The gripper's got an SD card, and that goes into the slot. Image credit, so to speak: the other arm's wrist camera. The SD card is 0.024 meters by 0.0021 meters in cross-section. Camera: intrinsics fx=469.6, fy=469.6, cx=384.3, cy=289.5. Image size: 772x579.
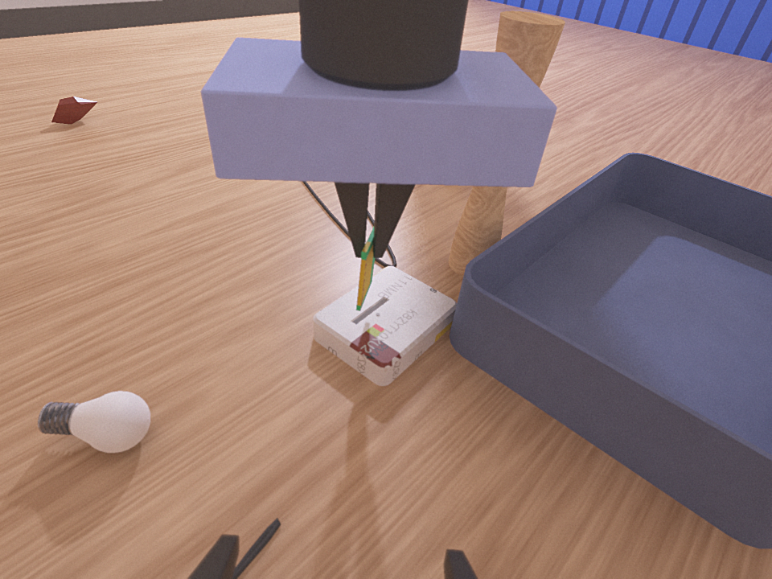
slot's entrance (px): (370, 310)
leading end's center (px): (364, 295)
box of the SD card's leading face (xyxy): [355, 280, 372, 311]
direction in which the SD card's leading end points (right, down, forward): [-0.11, 0.79, 0.60]
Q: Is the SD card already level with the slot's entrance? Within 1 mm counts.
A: no
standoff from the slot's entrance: 12.1 mm
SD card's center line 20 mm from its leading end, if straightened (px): (366, 261)
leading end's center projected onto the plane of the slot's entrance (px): (363, 314)
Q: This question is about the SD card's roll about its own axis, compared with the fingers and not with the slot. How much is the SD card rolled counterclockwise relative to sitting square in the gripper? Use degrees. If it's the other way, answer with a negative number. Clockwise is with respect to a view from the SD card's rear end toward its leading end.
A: -16.2
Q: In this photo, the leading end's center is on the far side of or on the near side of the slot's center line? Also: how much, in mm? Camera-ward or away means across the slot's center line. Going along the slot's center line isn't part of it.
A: 3.5 mm to the near side
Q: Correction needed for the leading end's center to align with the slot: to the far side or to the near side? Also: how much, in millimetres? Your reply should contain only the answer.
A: 3.5 mm to the far side
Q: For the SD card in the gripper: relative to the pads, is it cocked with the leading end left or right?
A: left
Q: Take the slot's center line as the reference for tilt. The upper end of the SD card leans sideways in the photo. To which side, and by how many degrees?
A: Right, 1.7°
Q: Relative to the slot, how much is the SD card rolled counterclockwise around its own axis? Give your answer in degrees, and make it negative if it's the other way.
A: 27.5
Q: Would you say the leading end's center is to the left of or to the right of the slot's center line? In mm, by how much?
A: 3.6 mm left
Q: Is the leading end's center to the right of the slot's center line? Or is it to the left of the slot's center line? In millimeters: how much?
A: 3.6 mm left
